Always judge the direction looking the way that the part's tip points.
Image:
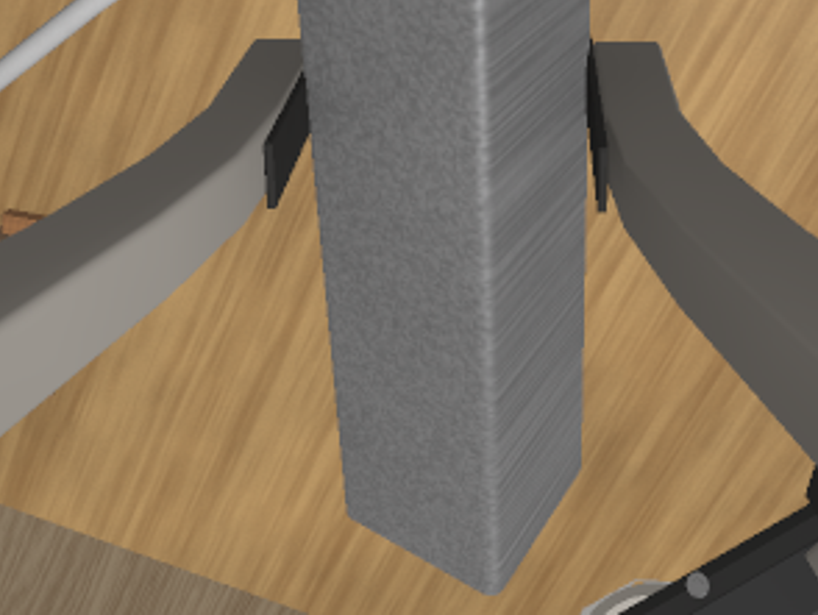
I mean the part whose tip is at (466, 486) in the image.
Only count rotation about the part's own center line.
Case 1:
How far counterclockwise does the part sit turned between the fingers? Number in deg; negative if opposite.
-30
